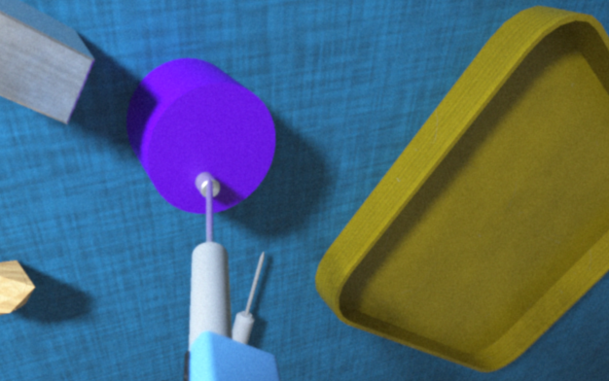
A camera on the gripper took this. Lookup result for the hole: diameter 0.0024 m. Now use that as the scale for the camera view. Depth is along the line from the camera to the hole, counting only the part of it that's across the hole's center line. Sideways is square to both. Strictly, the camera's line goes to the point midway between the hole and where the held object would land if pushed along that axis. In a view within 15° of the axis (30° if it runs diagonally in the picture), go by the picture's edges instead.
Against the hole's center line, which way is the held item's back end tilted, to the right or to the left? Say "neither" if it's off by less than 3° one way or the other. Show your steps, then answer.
Leading end at x=209, y=178
50 mm back along its center line: x=210, y=278
If it were straight, that would be at x=274, y=259
The difference has a component of 61.5 px to the left
At about 3.84 px/mm, that's 61.5 / 3.84 = 16.0 mm
Its back end leans asin(16.0 / 50) = 19° that way, so its leading end points to the right
=> Left
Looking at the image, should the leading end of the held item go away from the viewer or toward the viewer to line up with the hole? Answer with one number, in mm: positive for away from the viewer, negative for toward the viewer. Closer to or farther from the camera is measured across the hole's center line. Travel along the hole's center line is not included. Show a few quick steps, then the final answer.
Leading end at x=209, y=178, hole at x=211, y=189
Gap along the axis ≈ 1.1 mm
Pushed straight in, it lands at x=208, y=177
Its miss has a component of 10.9 px toward the viewer
Scale that way ≈ 2.51 px/mm
Offset = 10.9 / 2.51 = 4.3 mm
=> +4.3
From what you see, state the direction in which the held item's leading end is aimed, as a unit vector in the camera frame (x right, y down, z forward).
[-0.01, -0.68, 0.74]
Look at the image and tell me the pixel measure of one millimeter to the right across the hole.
2.9
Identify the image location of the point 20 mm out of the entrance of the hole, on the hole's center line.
x=232, y=217
